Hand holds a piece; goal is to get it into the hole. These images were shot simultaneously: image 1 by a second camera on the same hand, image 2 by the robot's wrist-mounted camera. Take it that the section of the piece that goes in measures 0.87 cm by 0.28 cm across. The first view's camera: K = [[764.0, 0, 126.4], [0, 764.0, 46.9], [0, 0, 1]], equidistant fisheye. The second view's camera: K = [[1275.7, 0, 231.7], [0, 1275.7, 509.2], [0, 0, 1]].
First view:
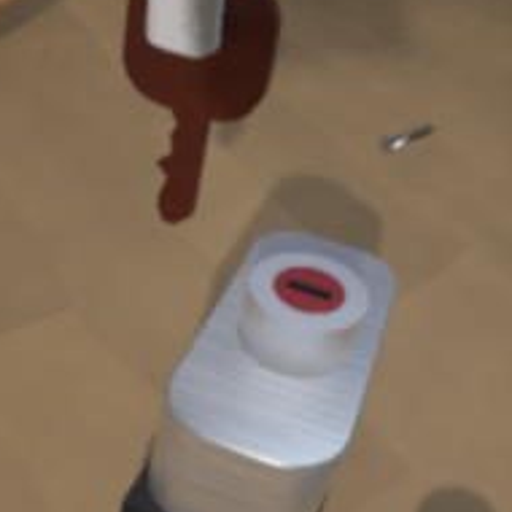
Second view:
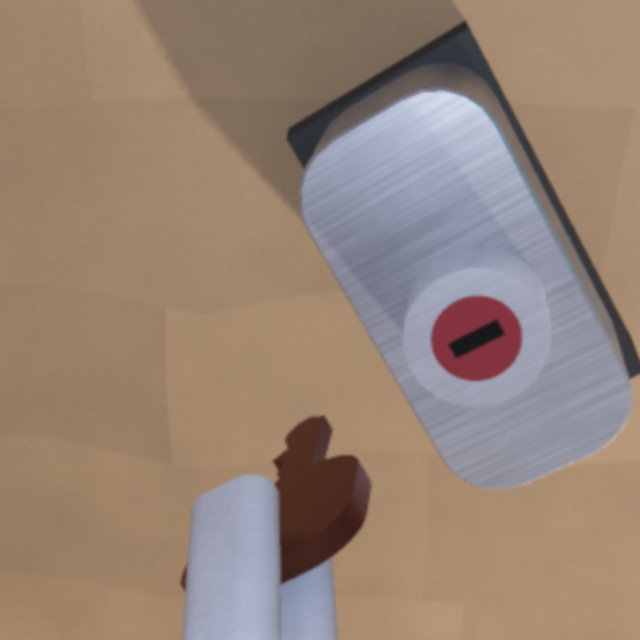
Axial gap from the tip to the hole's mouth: 4.7 mm
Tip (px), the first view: [170, 219]
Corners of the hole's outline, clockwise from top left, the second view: [447, 343], [497, 318], [505, 334], [456, 359]
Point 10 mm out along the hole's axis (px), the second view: [476, 360]
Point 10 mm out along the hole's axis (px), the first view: [321, 248]
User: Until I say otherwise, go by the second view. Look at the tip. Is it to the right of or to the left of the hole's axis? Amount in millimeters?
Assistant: Left, 25.1 mm
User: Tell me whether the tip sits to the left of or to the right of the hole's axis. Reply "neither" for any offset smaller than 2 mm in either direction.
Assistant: Left
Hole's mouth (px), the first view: [309, 289]
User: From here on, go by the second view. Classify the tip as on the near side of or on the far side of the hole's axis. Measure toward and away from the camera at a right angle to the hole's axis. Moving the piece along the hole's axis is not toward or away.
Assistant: Far side
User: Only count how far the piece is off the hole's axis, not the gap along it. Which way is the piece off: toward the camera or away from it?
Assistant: Away from the camera, 17.7 mm.
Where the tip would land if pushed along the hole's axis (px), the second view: [311, 416]
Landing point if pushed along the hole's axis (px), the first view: [167, 238]
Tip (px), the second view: [308, 426]
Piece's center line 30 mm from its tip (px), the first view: [192, 83]
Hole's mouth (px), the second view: [476, 339]
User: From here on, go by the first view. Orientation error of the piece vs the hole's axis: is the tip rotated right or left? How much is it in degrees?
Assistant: Left, 0.4°
